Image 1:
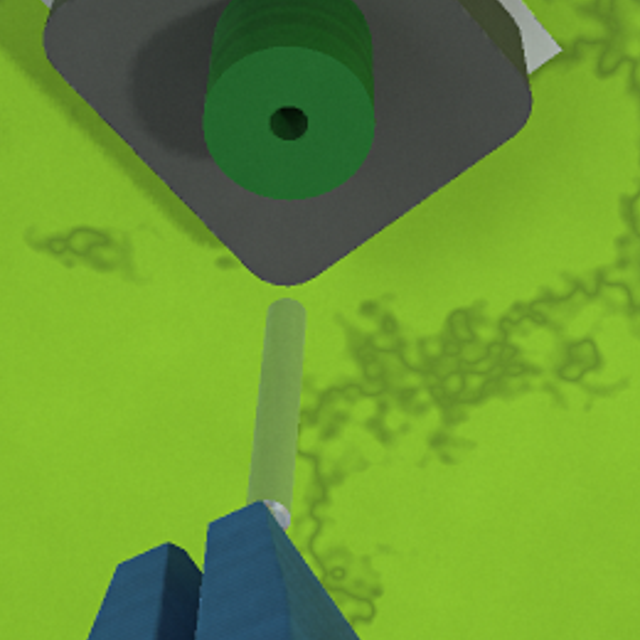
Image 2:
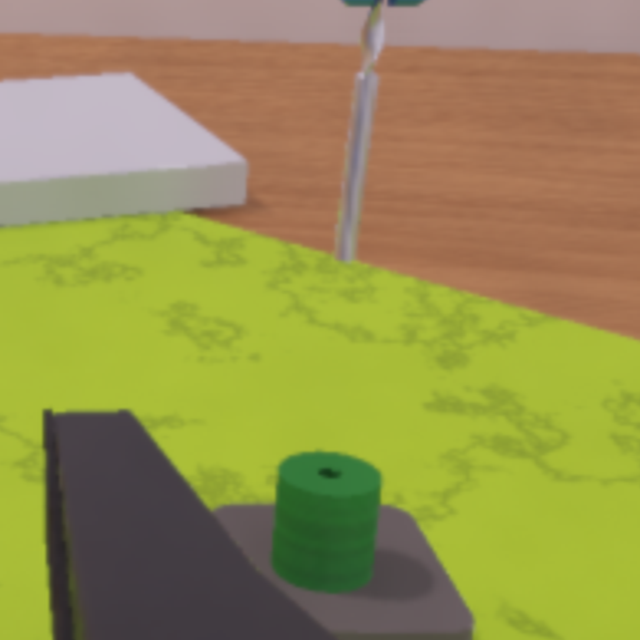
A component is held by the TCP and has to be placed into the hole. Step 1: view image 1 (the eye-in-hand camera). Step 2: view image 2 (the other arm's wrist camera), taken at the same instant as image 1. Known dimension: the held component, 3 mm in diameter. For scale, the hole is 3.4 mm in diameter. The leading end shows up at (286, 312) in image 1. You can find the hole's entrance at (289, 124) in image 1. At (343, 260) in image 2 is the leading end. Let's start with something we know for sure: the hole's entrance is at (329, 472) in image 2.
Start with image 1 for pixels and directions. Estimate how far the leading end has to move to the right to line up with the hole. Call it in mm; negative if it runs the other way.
-0.5

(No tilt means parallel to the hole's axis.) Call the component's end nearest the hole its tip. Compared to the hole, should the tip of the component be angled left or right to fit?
Left.

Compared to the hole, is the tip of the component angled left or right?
Right.

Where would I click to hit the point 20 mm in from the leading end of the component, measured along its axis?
(271, 475)

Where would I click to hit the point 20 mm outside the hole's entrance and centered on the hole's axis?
(283, 236)

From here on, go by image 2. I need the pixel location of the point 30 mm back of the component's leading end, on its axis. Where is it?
(372, 32)

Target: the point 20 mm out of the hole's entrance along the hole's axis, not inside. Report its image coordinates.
(341, 344)

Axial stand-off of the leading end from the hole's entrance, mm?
32.2 mm

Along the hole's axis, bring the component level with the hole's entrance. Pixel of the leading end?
(325, 472)

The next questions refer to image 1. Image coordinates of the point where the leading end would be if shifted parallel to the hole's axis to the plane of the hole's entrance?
(295, 120)
